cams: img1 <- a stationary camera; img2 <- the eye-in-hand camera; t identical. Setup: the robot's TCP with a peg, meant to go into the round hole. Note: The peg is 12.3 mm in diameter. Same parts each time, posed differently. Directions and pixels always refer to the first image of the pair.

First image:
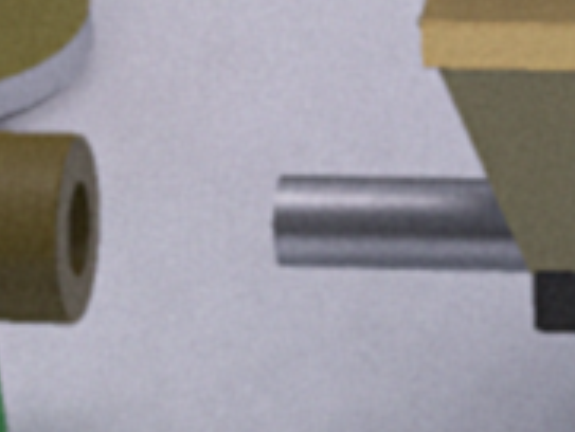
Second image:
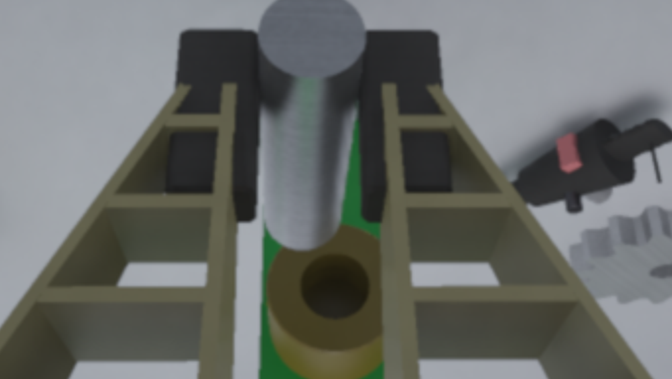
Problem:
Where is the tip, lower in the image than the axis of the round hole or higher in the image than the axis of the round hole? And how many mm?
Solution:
Higher, 1.9 mm

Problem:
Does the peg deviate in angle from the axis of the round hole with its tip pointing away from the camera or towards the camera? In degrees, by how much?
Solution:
Away, 2°
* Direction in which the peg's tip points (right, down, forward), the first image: [-0.98, -0.02, 0.21]

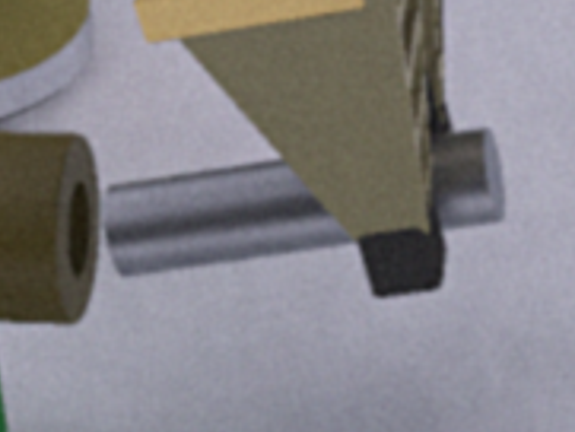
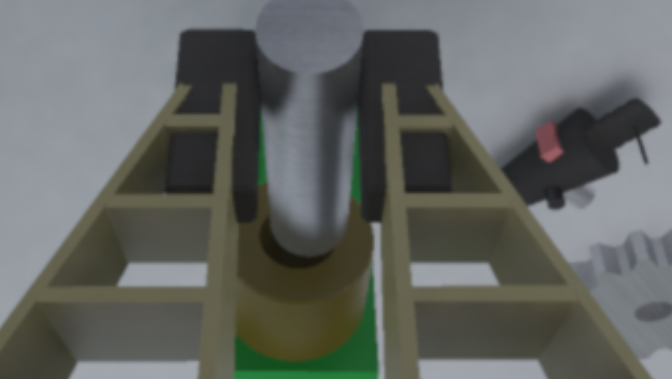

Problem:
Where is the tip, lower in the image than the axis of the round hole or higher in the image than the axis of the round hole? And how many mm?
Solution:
Lower, 0.1 mm

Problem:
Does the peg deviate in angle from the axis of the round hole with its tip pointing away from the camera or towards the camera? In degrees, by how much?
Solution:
Away, 4°
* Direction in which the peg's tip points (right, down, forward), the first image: [-0.96, 0.15, 0.23]
